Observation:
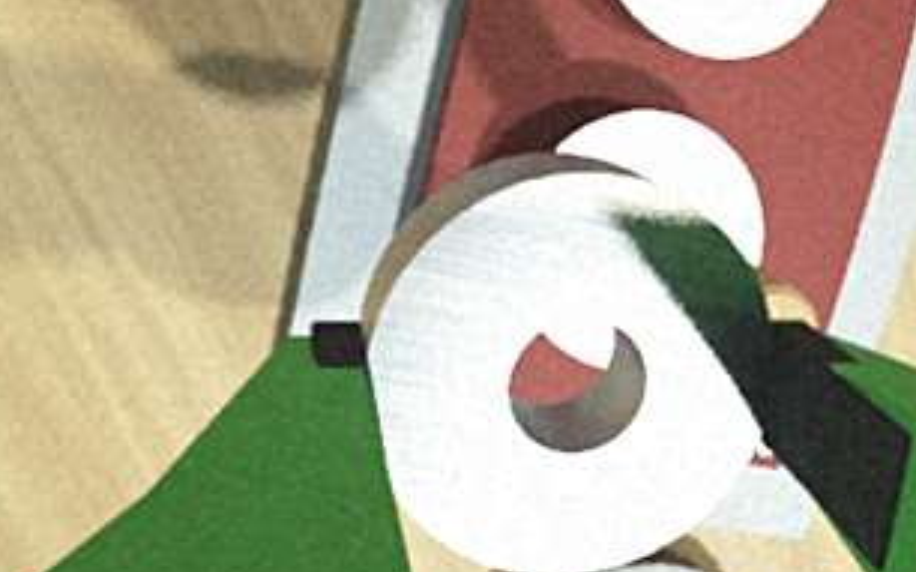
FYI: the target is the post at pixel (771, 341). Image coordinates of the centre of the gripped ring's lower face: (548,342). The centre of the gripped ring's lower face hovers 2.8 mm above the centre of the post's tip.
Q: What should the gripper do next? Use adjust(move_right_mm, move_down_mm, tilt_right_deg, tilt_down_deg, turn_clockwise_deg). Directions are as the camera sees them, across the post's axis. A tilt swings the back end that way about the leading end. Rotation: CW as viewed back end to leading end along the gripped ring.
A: adjust(29.2, 0.7, 2, 0, 0)
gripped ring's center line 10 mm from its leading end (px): (569,373)
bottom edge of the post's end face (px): (764,387)
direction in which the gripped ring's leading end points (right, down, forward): [0.00, -0.37, 0.93]
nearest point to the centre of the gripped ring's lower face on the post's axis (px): (781,349)
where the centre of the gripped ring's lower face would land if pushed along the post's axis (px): (542,334)
